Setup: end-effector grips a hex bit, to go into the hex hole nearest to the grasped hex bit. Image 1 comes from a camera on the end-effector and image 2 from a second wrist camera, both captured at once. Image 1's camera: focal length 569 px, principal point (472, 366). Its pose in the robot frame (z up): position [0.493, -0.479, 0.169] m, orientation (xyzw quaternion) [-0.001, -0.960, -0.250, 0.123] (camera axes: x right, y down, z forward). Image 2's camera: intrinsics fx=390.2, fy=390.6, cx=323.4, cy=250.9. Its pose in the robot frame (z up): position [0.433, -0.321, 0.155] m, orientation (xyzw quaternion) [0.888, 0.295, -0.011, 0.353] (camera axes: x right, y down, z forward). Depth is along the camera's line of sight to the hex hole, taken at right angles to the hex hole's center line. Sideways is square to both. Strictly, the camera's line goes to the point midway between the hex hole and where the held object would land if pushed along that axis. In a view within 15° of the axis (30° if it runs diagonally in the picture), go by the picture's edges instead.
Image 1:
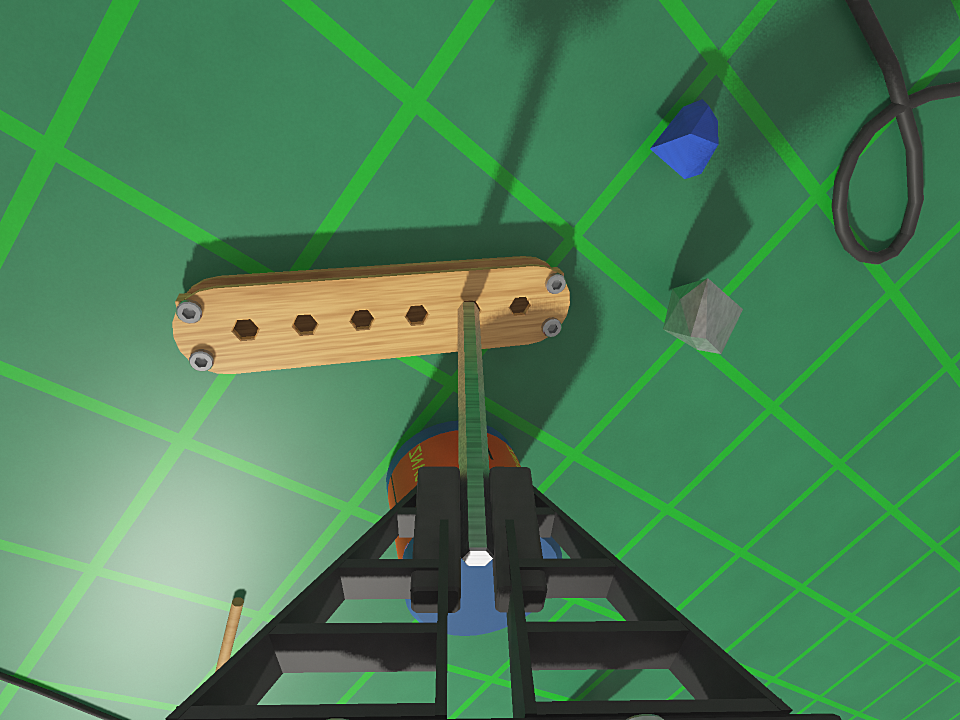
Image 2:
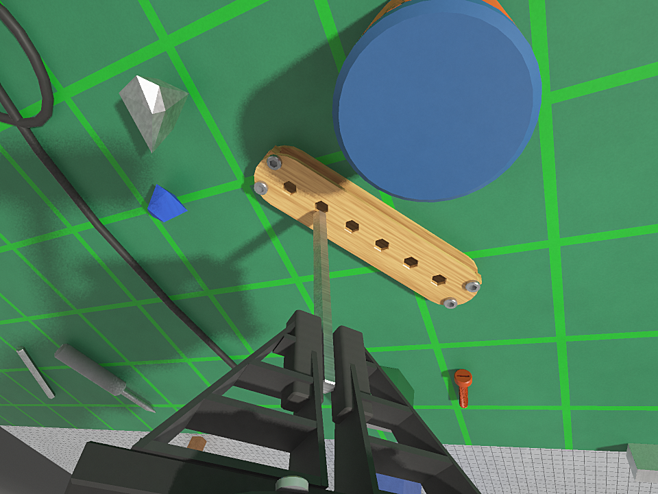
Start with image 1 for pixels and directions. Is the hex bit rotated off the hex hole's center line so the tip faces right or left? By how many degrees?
15 deg right

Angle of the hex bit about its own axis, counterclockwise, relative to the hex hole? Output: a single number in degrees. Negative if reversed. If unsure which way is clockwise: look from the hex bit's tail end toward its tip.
0

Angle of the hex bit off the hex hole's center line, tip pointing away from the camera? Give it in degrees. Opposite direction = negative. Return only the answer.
-2

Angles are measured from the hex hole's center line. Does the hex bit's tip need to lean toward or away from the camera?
It needs to lean away from the camera.

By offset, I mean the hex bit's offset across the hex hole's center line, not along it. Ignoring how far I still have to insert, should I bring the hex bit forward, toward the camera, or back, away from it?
I should bring it back.

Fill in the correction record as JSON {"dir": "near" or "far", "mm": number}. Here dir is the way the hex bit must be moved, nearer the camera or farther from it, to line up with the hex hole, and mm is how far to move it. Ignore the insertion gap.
{"dir": "far", "mm": 2.2}

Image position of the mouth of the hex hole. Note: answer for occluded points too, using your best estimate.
(469, 310)

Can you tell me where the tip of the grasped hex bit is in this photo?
(468, 309)

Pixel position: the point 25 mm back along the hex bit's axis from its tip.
(470, 363)

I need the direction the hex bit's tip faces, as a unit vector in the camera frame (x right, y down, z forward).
[-0.03, -0.61, 0.79]

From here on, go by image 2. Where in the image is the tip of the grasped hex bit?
(319, 216)

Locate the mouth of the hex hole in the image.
(320, 207)

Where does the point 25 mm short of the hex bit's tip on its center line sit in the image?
(320, 253)

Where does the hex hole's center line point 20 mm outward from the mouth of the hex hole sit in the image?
(308, 236)

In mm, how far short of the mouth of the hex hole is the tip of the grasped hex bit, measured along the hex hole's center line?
2.9 mm

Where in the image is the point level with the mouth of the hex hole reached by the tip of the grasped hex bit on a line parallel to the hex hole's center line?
(321, 212)

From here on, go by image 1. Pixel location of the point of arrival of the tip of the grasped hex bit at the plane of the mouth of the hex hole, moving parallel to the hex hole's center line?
(465, 305)

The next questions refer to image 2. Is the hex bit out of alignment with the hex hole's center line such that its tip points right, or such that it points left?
Left

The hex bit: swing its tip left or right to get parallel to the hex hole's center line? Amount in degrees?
13 deg right
